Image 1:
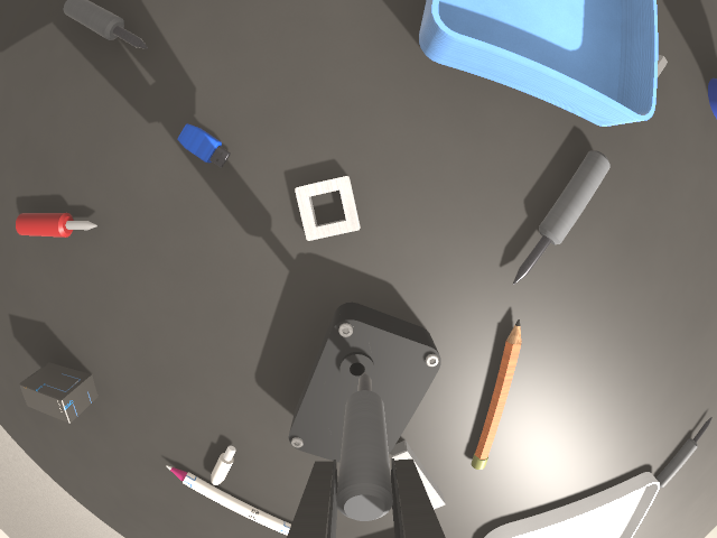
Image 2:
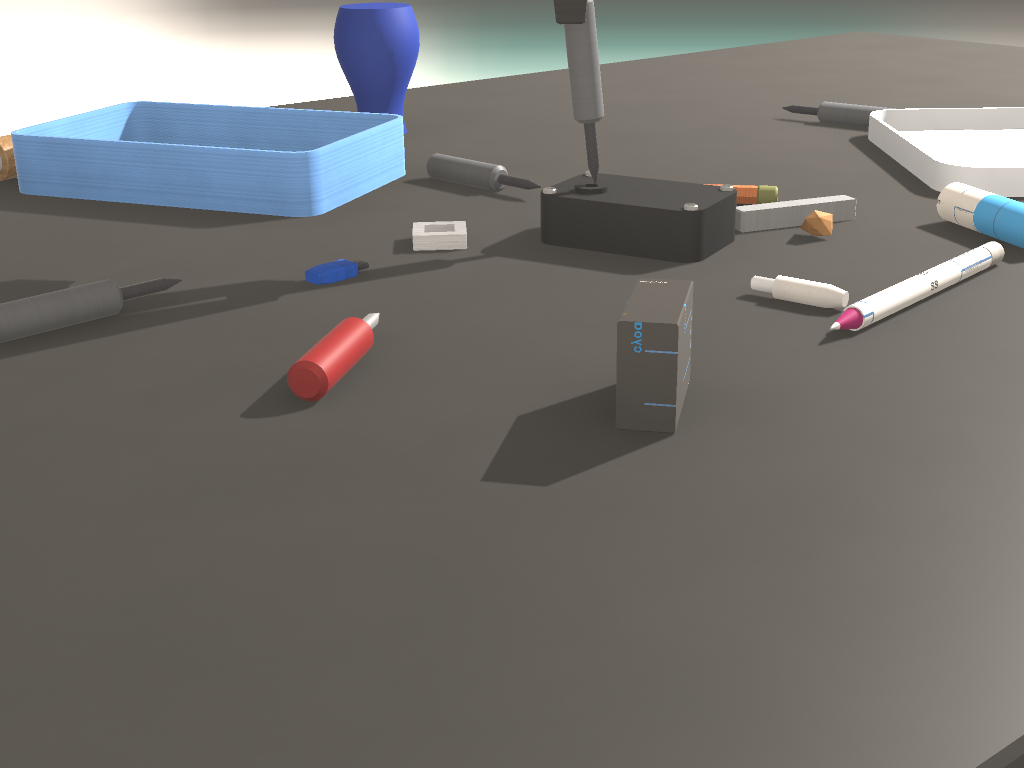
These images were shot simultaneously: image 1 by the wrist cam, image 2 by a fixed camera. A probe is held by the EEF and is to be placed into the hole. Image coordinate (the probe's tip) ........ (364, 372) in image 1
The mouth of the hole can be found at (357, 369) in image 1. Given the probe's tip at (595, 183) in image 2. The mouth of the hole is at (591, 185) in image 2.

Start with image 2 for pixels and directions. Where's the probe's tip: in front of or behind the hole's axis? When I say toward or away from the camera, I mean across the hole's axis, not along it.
behind

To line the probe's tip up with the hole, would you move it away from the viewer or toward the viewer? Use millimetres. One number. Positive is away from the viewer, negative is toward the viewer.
-3.1

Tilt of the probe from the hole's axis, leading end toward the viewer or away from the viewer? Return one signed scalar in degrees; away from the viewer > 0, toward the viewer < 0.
0.5
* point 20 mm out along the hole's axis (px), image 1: (357, 394)
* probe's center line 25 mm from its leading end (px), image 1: (364, 400)
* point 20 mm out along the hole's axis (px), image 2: (591, 141)
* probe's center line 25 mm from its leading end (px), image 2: (589, 128)
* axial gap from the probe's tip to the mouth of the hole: 0.2 mm
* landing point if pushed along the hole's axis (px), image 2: (595, 184)
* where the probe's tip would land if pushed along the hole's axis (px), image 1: (364, 372)

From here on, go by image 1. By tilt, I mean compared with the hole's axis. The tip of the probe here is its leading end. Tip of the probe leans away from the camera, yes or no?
Yes

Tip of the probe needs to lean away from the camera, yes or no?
No
